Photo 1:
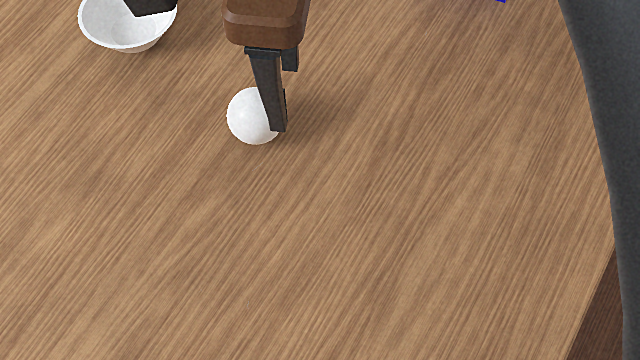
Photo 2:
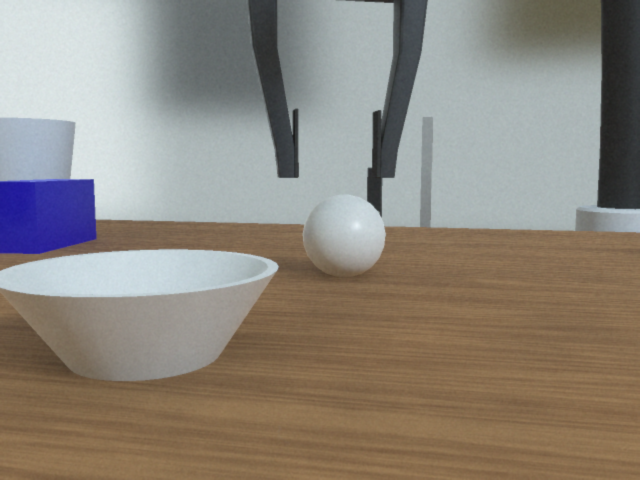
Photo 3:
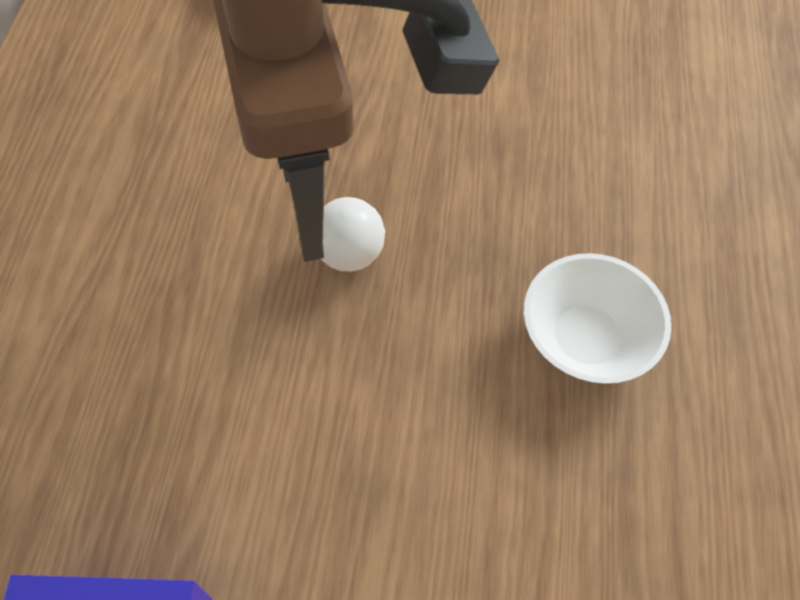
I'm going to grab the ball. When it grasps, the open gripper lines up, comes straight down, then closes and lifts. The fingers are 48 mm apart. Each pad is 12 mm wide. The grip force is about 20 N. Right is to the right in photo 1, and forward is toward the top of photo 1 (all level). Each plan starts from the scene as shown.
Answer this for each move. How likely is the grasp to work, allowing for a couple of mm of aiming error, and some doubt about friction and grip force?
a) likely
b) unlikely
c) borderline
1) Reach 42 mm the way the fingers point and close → b
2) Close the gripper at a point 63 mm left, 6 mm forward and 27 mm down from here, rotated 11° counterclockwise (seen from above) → b
